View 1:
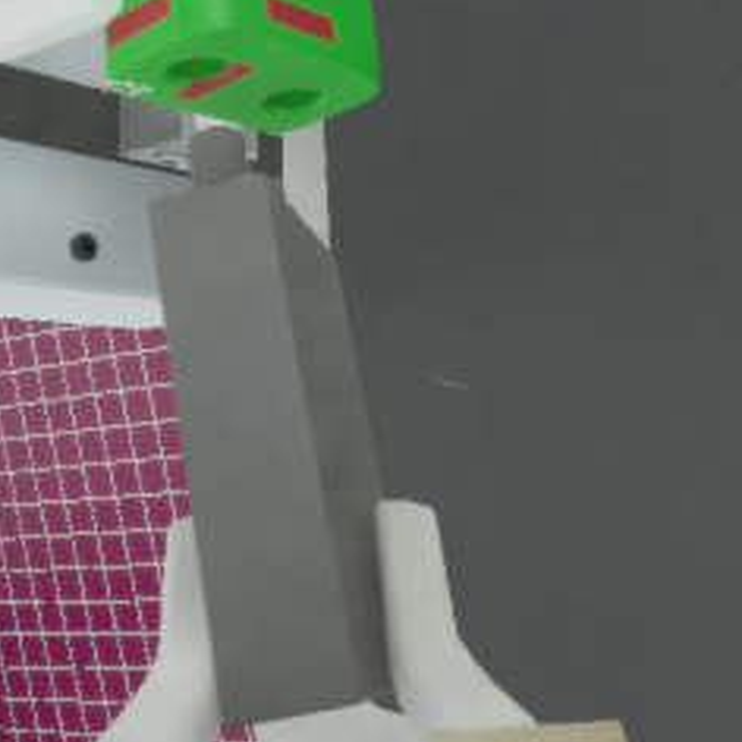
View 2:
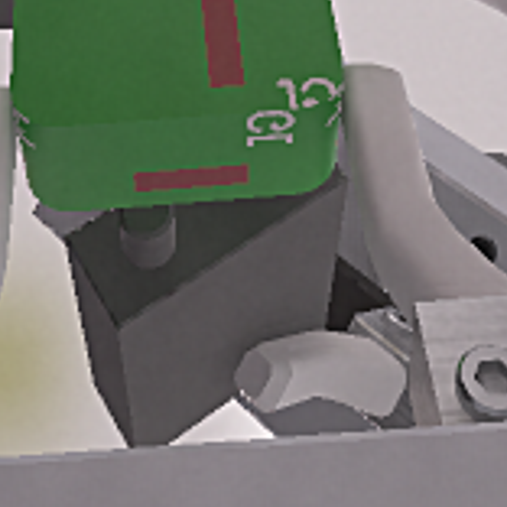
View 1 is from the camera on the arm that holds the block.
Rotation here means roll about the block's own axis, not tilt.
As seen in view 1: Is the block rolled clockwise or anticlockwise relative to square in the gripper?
Anticlockwise
